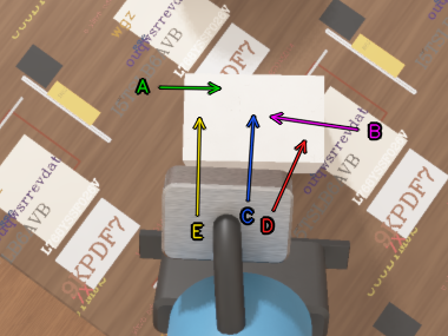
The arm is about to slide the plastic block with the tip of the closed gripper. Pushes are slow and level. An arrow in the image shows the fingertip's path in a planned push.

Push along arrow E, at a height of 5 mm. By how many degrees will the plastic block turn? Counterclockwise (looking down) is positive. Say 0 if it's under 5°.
-34
